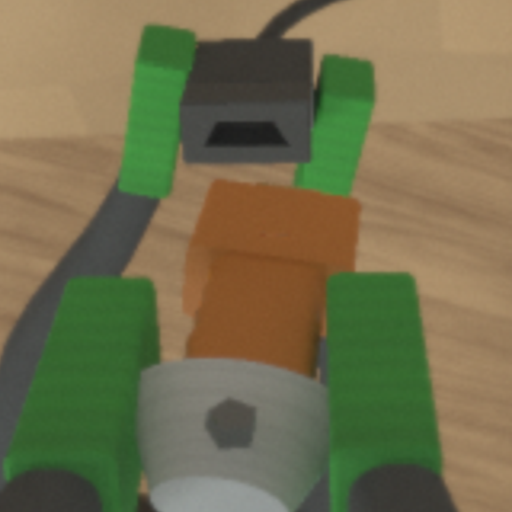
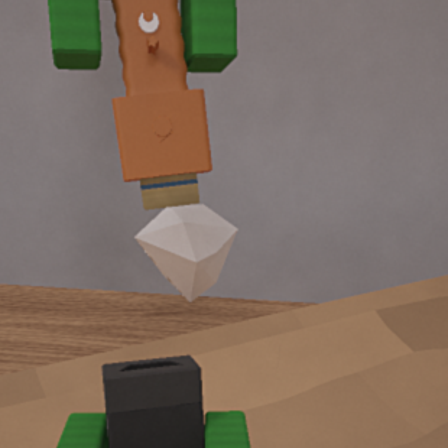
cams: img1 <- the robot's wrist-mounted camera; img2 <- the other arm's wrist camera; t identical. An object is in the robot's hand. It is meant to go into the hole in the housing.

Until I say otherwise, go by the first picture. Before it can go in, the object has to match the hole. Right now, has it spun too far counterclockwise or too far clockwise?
clockwise
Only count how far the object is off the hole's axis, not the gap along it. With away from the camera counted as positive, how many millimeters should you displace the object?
6 mm
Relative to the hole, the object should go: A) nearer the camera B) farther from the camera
B
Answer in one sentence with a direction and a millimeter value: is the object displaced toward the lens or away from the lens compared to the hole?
It is displaced 6 mm toward the lens.
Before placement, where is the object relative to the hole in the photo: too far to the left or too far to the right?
It's too far to the right.
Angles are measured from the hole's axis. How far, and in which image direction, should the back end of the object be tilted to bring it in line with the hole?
4° to the right
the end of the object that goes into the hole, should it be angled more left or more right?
left
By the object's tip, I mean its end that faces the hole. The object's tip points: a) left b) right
b
